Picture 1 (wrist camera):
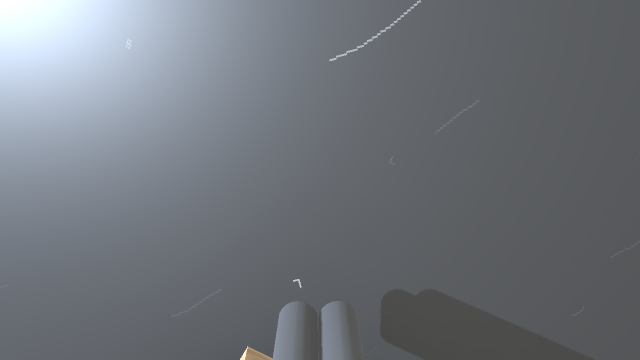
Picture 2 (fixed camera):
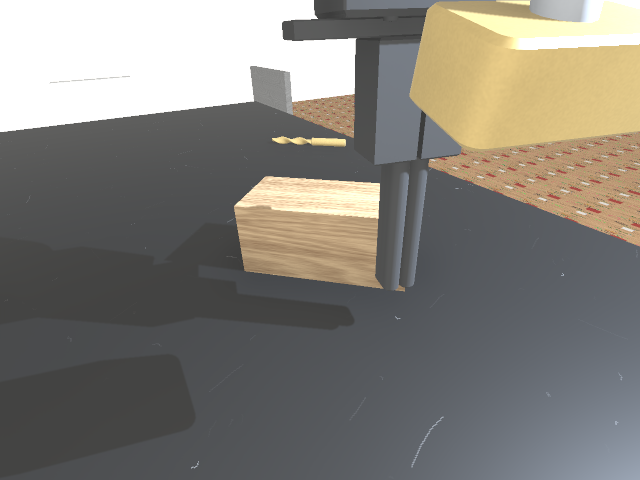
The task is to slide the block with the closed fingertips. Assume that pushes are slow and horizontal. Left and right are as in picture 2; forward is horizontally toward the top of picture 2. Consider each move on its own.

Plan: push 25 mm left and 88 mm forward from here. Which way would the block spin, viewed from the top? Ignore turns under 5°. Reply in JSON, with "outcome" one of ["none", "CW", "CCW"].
{"outcome": "CCW"}

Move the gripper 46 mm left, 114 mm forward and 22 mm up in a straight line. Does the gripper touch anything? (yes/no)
yes

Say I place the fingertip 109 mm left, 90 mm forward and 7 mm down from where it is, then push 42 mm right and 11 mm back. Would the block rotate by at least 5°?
No
